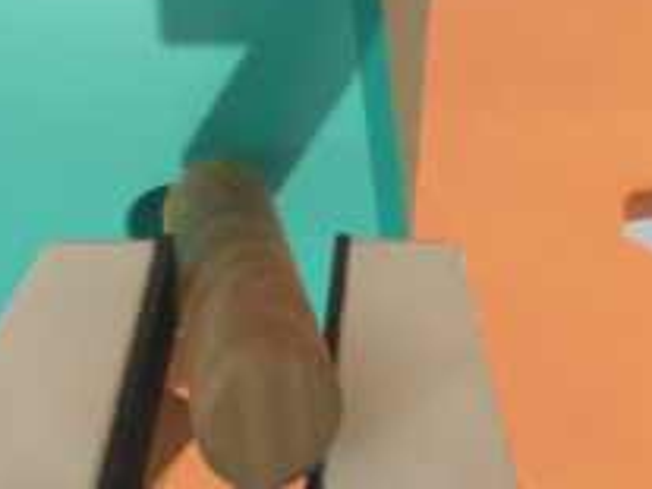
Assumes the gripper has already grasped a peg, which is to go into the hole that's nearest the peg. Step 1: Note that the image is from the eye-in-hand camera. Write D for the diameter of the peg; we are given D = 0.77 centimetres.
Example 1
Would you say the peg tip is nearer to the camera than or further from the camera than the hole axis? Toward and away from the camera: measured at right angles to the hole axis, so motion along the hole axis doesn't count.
nearer
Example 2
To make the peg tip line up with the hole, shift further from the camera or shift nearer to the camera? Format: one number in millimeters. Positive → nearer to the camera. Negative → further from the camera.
-4.5
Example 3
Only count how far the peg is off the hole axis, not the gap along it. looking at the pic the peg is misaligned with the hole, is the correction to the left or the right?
to the left
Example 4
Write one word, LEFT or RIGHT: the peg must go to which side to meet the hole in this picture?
LEFT
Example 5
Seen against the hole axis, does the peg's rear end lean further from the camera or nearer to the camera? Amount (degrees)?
32° nearer
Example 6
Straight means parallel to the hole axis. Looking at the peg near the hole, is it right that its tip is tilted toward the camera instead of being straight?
No
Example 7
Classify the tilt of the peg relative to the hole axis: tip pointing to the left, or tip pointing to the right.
left
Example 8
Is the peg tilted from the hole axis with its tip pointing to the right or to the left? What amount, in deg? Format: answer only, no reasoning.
8° left
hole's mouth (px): (184, 228)
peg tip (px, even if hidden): (217, 208)
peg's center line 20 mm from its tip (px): (243, 313)
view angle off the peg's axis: 18°
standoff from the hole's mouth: 1.8 mm
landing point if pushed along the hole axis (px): (221, 188)
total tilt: 32°
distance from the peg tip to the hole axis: 4.9 mm
